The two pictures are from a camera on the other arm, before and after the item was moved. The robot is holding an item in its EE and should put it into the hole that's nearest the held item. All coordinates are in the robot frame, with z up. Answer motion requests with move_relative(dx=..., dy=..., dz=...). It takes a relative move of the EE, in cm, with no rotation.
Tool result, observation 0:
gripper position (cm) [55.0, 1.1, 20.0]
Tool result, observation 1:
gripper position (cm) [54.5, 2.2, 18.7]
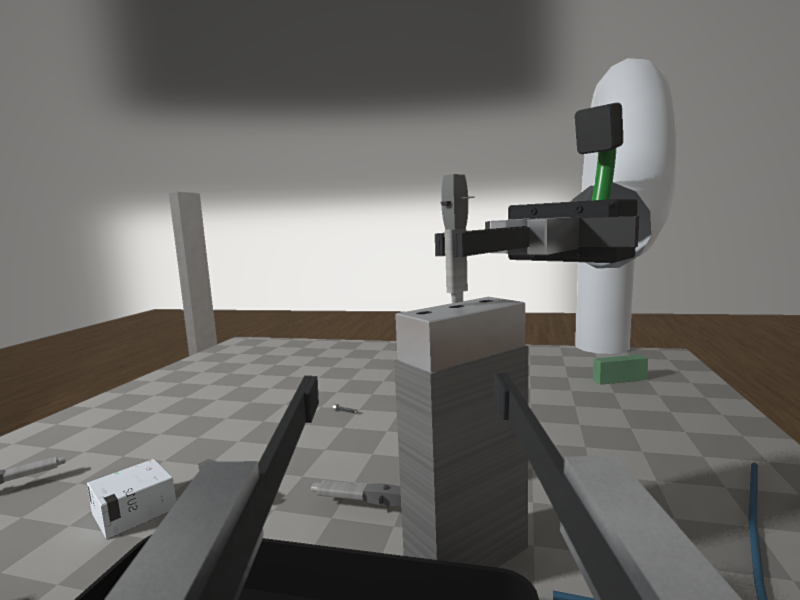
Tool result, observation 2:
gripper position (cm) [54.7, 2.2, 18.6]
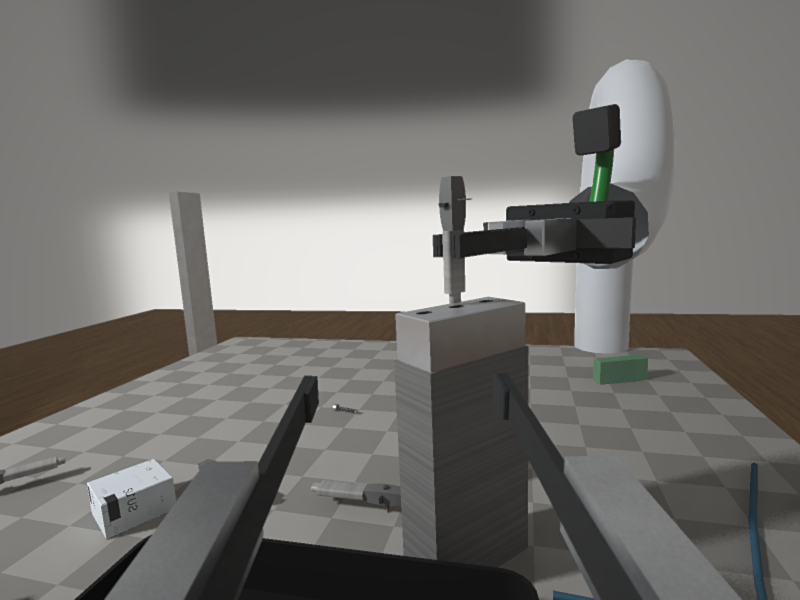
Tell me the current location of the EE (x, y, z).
[54.7, 2.2, 18.6]
